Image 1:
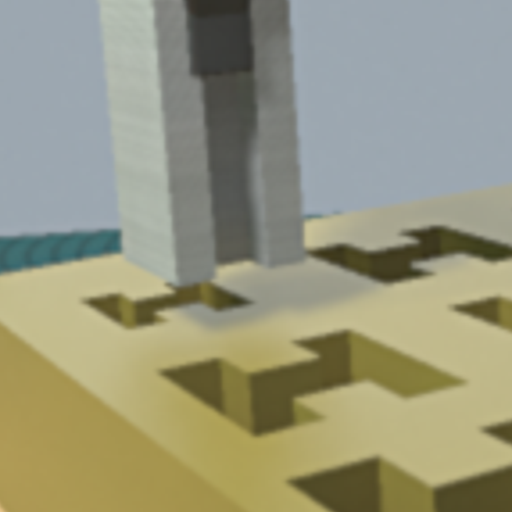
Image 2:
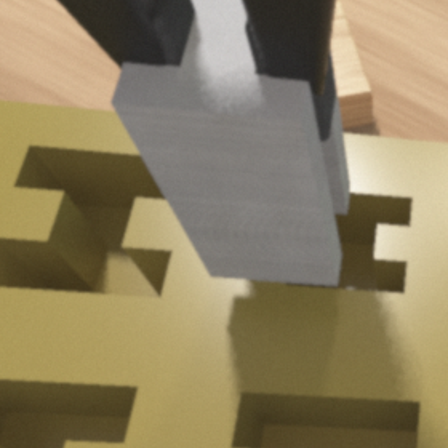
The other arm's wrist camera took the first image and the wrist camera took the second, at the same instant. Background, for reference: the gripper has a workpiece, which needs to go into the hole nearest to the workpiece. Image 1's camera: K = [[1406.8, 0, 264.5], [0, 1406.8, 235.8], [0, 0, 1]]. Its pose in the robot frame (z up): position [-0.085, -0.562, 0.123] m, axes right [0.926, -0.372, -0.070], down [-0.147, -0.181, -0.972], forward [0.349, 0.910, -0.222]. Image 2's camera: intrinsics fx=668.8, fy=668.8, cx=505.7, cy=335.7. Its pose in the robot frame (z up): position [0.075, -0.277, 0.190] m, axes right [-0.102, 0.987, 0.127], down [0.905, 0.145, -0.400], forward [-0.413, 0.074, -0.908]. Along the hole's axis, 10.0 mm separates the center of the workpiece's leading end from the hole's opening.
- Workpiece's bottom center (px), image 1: (212, 260)
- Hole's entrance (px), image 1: (166, 301)
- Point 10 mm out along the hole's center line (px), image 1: (161, 252)
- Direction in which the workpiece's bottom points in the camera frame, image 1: [0.07, 0.97, 0.22]
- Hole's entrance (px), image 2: (351, 239)
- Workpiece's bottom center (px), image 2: (283, 229)
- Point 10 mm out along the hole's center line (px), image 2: (348, 215)
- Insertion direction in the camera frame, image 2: [-0.13, 0.40, 0.91]
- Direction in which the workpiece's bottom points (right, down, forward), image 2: [-0.13, 0.40, 0.91]
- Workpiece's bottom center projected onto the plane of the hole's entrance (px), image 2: (291, 252)
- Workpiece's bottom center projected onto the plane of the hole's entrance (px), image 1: (217, 311)
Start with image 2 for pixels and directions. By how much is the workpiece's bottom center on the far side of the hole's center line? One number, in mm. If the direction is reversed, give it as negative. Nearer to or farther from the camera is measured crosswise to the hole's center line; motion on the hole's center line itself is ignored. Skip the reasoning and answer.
-0.5
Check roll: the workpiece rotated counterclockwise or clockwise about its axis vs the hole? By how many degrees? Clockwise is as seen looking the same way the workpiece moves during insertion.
0 degrees
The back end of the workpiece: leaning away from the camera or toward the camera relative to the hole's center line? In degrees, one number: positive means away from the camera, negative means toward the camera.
0
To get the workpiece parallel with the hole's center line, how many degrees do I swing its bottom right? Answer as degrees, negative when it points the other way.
0
